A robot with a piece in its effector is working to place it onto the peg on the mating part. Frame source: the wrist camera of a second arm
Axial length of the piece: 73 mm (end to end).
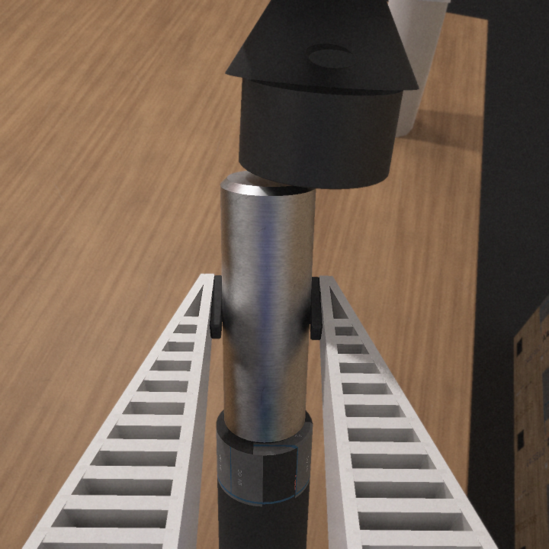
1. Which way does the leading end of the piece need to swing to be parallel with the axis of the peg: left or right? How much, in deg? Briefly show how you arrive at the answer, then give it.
Leading end at [313, 165]
30 mm back along its center line: [330, 6]
If it were straight, that would be at [320, 6]
The difference has a component of 9.2 px right
At about 5.36 px/mm, that's 9.2 / 5.36 = 1.7 mm
Its tail end leans asin(1.7 / 30) = 3° that way, so its leading end points left
Answer: 3 degrees right
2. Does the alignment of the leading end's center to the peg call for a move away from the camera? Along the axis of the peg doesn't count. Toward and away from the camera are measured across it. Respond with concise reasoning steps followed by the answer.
Leading end at [313, 165], peg at [268, 177]
Gap along the axis ≈ 2.4 mm
Pushed straight on, it lands at [312, 176]
Its miss has a component of 2.1 px away from the camera
Scale that way ≈ 0.98 px/mm
Offset = 2.1 / 0.98 = 2.1 mm
Answer: No
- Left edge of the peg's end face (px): [227, 176]
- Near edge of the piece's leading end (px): [315, 189]
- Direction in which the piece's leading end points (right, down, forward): [-0.07, 0.89, 0.46]
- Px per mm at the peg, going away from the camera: 1.0
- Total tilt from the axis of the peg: 6 degrees
